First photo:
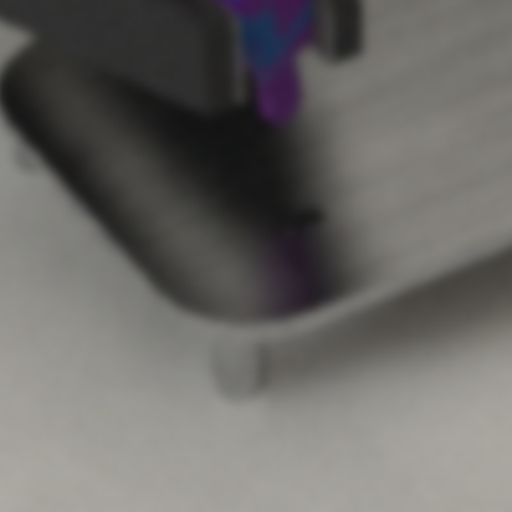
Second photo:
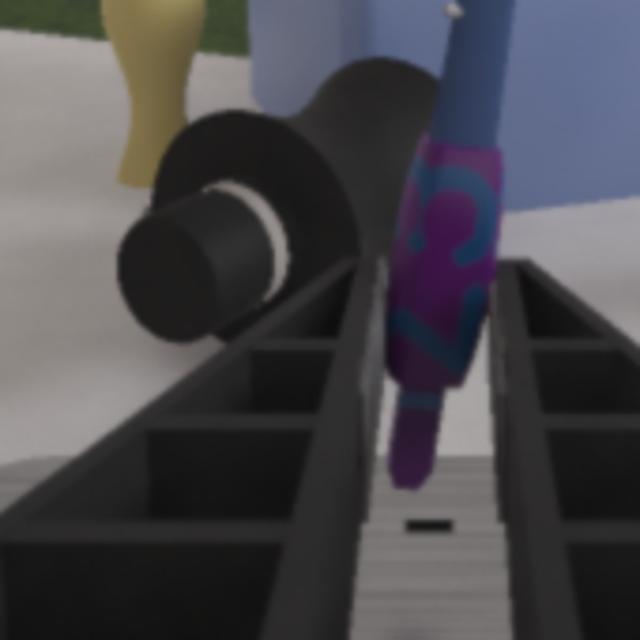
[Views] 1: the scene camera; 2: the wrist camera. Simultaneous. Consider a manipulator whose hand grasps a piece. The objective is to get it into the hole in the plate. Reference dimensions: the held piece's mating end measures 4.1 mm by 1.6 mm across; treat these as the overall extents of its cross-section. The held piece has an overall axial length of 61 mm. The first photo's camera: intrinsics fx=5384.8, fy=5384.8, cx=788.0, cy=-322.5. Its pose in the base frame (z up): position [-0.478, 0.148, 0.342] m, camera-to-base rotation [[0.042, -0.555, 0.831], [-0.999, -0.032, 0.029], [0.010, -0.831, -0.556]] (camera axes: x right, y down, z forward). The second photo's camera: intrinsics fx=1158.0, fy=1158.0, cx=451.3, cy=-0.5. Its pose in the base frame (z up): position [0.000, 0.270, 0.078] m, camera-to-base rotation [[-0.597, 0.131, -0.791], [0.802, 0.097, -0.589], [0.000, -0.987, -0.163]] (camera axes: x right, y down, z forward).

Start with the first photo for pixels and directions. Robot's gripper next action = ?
Swing the piece's top 5° right and 10° away from the camera, pivoting on its bottom. Turn it 11° clockwise, as seen from its top. Move the piece 1 mm right and 6 mm towards the camera. Then push it straight in.
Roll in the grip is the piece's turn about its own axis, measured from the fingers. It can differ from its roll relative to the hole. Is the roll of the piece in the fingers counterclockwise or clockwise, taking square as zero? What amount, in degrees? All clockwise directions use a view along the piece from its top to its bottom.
Hard to tell from this view: somewhere between 8° clockwise and 21° counterclockwise. A closer look or another angle would help.
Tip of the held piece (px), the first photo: (285, 118)
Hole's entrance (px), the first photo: (303, 220)
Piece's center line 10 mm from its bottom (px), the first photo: (272, 48)
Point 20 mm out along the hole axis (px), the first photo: (294, 56)
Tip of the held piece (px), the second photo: (405, 487)
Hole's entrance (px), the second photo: (428, 526)
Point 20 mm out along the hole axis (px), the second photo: (428, 327)
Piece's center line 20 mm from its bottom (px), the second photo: (441, 268)
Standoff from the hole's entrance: 8 mm
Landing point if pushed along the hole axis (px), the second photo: (406, 566)
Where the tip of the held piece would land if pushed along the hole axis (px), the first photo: (289, 180)
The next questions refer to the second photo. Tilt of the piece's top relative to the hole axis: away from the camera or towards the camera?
Away
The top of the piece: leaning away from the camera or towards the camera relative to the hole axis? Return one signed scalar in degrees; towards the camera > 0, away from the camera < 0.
-6
